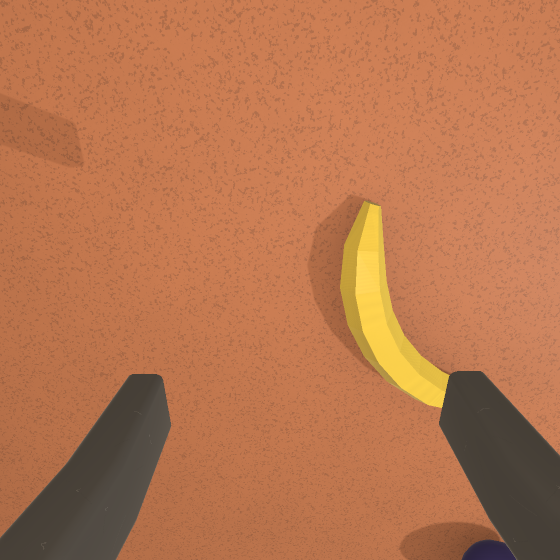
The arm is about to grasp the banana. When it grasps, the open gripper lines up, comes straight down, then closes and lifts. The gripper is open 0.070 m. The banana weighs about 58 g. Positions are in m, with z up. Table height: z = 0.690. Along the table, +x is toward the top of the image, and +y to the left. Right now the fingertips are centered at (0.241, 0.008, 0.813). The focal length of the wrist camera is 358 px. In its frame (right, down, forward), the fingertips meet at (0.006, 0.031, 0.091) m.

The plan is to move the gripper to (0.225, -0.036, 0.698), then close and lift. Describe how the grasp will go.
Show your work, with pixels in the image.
Open fingertips: (306, 279) and (430, 278)
Their height above the table: 0.008 m
Way in: clear.
The fingers overlap it by 0.015 m from their tips.
Width at the pads: 0.027 m
Once gripped, the pads press on it about 5° from head-on.
Weight: about 58 g
Center of mass: (396, 338), 0.044 m horizontally from the middle of where it's gripped
The pads can hold that.
Answer: It's held firmly, and lifts cleanly.
